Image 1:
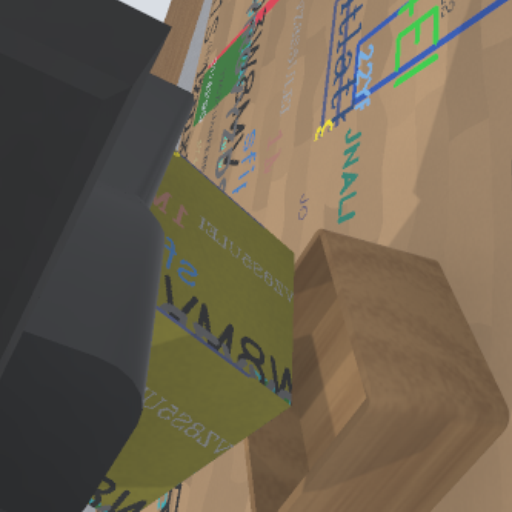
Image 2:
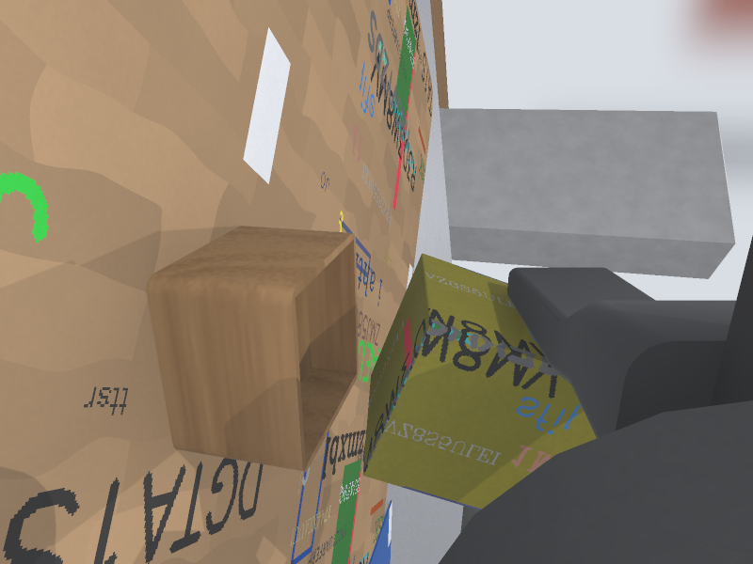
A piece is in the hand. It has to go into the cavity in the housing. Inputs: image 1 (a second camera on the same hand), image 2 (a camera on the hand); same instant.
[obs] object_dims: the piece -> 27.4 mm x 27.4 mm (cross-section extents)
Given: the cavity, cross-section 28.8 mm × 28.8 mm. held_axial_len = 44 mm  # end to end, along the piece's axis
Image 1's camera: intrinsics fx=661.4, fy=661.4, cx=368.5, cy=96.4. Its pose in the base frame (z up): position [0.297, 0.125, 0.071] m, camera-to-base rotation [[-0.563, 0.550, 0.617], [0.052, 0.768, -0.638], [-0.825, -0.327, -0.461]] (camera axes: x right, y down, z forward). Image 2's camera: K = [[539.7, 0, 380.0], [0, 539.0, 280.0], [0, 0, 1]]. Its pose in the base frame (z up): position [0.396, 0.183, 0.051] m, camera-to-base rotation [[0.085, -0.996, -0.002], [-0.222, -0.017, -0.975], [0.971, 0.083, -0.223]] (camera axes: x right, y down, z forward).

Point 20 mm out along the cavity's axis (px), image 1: (157, 353)
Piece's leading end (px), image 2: (394, 354)
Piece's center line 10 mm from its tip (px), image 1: (163, 334)
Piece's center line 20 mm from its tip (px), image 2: (506, 391)
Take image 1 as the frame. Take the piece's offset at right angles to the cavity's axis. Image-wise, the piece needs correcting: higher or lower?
Higher
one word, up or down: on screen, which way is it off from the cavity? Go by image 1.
down
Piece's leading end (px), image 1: (218, 374)
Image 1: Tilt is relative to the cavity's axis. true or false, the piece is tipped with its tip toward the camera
false
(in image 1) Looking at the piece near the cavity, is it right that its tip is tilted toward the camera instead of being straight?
No
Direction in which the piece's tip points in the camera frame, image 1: [0.64, 0.68, 0.37]
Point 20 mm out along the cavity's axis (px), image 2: (447, 356)
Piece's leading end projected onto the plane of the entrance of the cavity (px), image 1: (293, 385)
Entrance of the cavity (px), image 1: (291, 373)
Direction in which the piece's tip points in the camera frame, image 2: [-0.94, -0.32, -0.11]
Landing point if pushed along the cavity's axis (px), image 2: (328, 347)
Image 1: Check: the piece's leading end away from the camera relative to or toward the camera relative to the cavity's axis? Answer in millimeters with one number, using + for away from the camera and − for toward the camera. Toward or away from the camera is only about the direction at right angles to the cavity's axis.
-1.1
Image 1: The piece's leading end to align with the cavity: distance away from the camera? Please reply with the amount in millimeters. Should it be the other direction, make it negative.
1.1
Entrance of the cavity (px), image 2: (331, 342)
